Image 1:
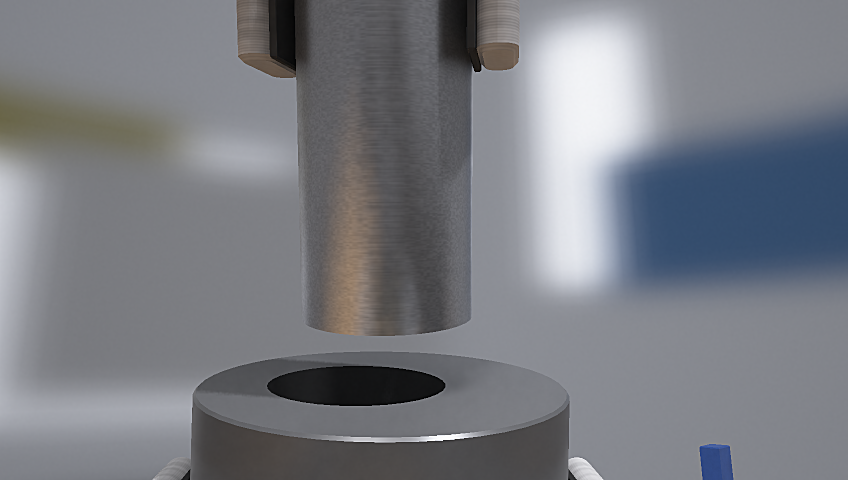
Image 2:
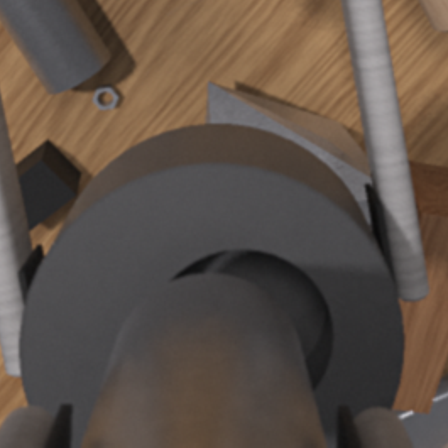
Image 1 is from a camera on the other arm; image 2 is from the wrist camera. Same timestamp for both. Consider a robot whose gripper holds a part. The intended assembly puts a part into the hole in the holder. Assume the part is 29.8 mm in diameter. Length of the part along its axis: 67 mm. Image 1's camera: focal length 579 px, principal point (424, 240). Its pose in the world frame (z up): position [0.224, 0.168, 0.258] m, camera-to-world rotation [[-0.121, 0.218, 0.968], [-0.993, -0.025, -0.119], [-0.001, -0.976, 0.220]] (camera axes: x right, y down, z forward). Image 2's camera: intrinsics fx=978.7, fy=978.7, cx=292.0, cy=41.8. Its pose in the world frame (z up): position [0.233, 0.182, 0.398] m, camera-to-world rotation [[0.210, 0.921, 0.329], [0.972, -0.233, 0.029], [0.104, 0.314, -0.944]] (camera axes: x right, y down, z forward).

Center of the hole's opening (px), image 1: (357, 382)
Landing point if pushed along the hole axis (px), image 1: (385, 385)
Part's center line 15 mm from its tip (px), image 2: (206, 405)
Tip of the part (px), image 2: (207, 368)
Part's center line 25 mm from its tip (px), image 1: (386, 173)
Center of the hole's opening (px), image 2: (241, 338)
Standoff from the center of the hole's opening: 12 mm
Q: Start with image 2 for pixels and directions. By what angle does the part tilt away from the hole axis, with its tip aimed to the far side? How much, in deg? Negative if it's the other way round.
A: 6
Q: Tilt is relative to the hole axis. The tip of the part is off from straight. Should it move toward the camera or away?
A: toward
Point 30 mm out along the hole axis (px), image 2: (242, 430)
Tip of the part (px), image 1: (387, 315)
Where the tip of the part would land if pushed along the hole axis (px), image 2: (209, 334)
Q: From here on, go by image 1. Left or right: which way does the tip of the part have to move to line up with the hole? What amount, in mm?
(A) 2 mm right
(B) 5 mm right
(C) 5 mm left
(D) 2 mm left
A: C
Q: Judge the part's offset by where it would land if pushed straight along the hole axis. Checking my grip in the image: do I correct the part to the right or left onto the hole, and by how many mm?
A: Left, 5 mm
